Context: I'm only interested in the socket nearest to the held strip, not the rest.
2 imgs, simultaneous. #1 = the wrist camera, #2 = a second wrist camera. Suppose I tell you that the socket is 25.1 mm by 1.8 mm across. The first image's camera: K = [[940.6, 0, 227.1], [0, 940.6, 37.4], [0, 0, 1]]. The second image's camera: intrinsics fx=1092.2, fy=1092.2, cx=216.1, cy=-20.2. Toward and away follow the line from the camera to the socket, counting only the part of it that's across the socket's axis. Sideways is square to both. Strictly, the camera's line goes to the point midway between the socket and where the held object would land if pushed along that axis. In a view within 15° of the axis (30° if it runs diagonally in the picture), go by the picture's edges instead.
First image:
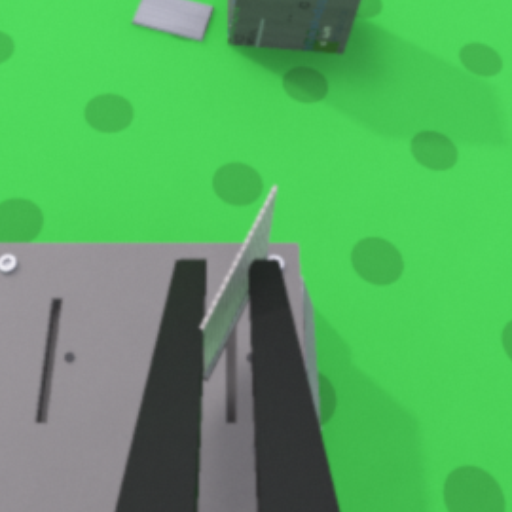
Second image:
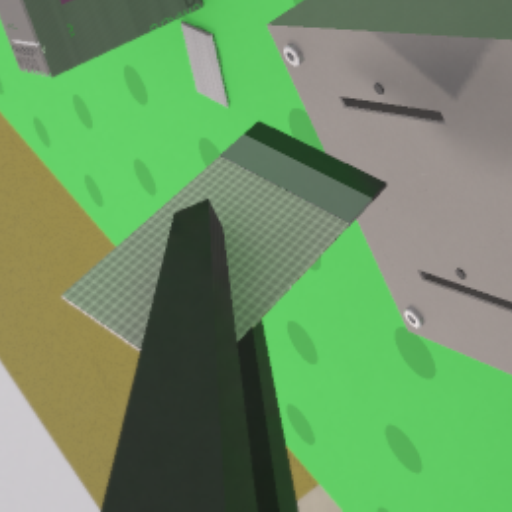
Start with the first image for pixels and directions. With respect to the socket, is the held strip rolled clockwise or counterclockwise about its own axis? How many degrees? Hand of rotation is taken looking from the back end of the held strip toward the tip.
27° clockwise

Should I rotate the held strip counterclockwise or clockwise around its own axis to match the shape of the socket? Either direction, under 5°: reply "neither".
Counterclockwise

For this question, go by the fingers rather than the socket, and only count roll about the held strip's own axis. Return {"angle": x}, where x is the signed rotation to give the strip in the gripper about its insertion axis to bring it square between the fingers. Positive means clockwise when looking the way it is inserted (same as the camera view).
{"angle": -27}

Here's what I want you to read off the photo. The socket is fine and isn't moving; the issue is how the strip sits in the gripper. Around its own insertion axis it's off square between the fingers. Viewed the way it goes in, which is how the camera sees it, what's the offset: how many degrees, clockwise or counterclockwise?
27 degrees clockwise

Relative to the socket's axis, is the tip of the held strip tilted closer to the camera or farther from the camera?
Farther

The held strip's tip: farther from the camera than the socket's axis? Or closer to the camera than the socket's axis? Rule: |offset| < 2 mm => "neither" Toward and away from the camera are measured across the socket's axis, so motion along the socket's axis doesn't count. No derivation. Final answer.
neither

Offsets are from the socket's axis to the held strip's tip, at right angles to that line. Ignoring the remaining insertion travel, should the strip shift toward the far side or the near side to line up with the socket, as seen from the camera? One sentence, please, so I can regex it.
It should shift toward the near side.
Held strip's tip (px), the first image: x=235, y=321
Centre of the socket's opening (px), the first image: x=231, y=358
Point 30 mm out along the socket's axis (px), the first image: x=232, y=287
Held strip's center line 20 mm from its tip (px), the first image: x=237, y=294
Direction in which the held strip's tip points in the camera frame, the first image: [-0.01, 0.49, 0.87]
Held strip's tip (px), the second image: x=320, y=152
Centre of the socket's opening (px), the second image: x=389, y=109
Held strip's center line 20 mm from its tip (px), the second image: x=240, y=229
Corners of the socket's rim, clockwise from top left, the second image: x=340, y=97, x=439, y=112, x=444, y=123, x=344, y=106
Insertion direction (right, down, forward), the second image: [0.76, -0.48, 0.44]
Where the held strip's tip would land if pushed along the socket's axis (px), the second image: x=382, y=105
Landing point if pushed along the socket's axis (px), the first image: x=235, y=352

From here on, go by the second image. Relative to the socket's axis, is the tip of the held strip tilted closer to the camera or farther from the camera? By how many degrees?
11° farther

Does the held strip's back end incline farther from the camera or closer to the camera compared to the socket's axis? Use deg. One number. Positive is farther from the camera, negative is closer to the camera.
-11
